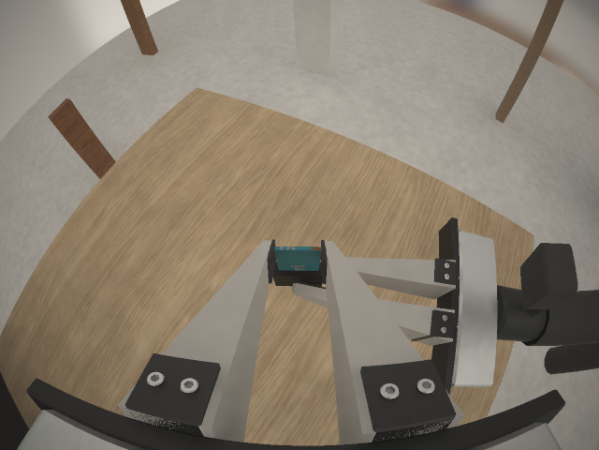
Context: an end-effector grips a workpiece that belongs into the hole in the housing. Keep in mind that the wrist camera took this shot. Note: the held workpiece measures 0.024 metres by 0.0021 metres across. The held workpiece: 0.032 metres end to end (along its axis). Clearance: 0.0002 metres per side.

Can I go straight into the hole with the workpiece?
Yes. It's lined up and straight, so slide it straight in.
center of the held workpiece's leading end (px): [298, 269]
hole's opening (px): [298, 269]
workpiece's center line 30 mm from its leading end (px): [298, 249]
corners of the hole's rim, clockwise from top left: [278, 266], [318, 267], [318, 271], [278, 270]
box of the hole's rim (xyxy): [278, 266, 318, 271]
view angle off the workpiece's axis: 19.0 degrees
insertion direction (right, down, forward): [0.01, 0.47, 0.88]
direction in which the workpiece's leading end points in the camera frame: [0.01, 0.47, 0.88]
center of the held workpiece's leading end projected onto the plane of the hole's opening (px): [298, 269]
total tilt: 0.2 degrees
